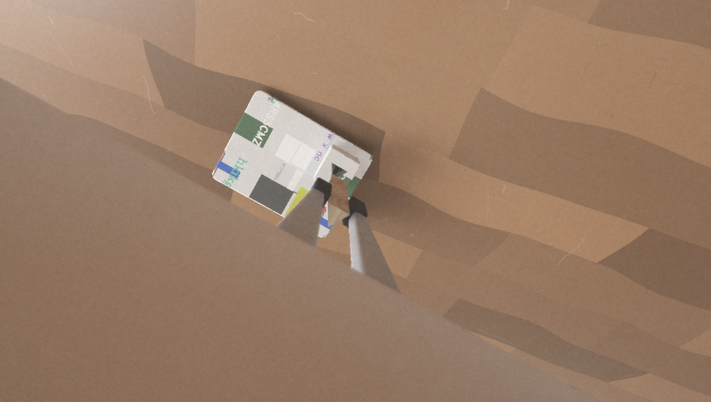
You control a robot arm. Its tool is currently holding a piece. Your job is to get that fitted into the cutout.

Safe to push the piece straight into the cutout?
Yes. It's lined up and straight, so guide it straight in.
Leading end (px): (336, 182)
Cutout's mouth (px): (337, 171)
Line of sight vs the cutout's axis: 8 degrees
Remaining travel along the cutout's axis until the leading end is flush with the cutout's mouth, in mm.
Hard to tell from nearly end-on: about 27 to 51 mm. A look from the side would settle it.
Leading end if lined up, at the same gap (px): (336, 183)
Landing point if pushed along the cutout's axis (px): (337, 171)
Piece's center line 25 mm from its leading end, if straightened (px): (336, 193)
